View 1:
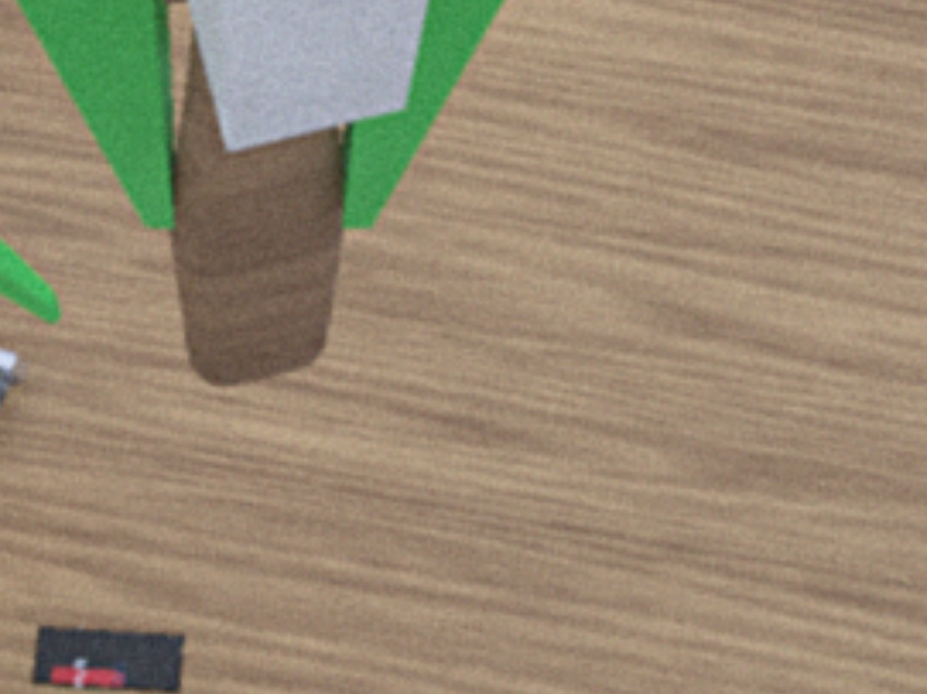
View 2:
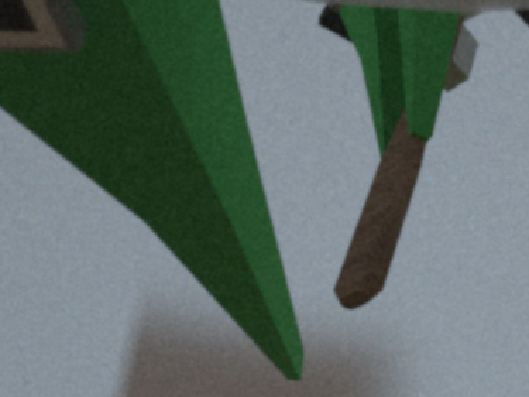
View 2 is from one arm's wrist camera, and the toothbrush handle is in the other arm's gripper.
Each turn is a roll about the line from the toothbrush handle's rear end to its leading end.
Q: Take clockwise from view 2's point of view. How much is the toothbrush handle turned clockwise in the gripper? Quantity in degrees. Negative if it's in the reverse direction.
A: 15

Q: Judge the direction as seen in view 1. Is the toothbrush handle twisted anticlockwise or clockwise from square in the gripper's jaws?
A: anticlockwise

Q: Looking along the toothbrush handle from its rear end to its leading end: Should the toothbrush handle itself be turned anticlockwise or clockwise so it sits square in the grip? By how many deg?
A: 15 degrees clockwise

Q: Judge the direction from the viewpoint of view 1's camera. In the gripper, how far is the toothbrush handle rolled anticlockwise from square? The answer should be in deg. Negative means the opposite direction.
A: 15
